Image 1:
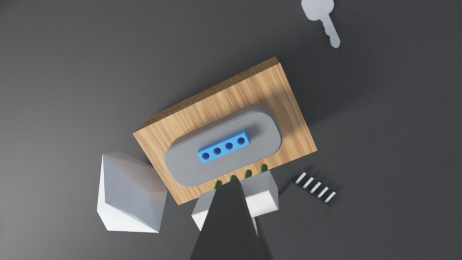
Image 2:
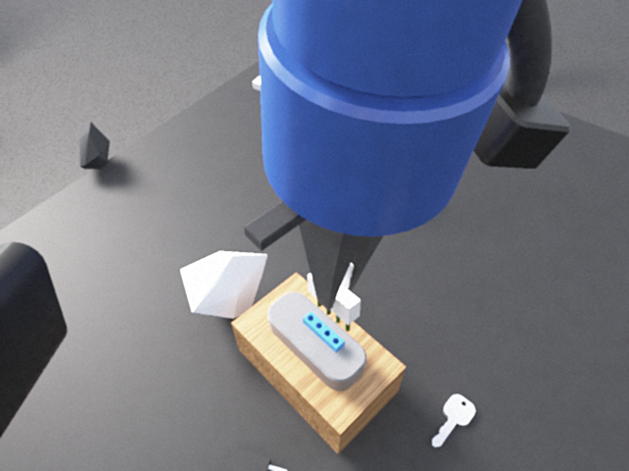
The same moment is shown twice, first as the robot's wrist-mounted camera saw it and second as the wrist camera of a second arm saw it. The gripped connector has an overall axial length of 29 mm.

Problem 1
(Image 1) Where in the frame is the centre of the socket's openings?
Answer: (223, 148)

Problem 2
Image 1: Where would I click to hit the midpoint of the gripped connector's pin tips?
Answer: (241, 175)

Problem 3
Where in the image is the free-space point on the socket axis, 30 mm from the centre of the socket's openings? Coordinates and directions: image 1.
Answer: (217, 173)

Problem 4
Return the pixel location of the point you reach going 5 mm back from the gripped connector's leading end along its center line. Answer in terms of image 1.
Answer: (240, 180)

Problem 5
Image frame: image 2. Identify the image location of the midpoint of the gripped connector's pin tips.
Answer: (333, 316)

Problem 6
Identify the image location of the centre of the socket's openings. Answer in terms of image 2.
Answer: (323, 329)

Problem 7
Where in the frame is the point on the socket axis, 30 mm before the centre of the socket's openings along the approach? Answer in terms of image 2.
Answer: (323, 305)

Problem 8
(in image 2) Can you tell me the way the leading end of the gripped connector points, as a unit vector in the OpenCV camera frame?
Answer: [0.03, 0.68, 0.73]

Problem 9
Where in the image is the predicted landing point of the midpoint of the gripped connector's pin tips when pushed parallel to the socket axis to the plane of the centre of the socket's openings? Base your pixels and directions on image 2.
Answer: (332, 344)

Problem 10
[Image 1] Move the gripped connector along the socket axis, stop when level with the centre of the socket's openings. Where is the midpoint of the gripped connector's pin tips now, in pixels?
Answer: (243, 146)

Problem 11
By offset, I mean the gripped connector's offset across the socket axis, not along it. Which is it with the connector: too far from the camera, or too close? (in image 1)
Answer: Too close to the camera, 4 mm.

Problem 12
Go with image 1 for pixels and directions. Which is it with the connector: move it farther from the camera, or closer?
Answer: Move it farther from the camera, 4 mm.

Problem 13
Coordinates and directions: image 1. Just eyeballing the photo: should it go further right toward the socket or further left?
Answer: It should go further left.
